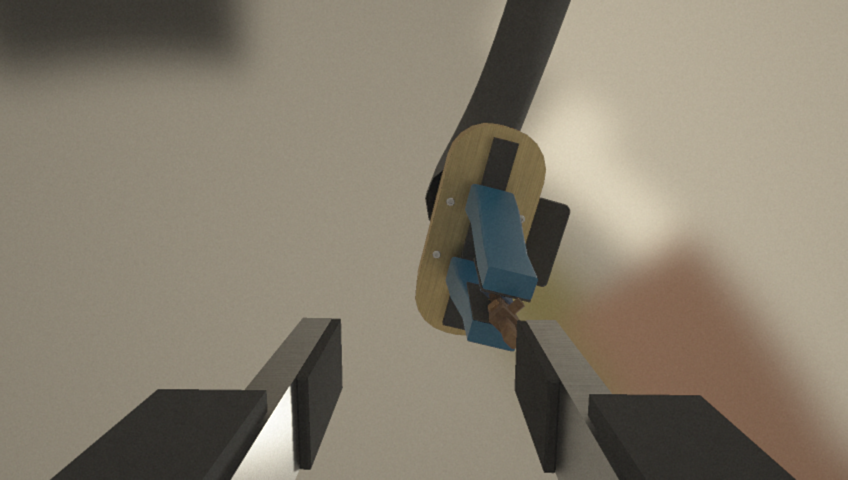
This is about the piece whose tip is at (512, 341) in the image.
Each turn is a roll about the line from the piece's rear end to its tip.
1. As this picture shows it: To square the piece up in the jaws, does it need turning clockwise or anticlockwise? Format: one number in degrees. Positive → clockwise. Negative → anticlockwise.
-32
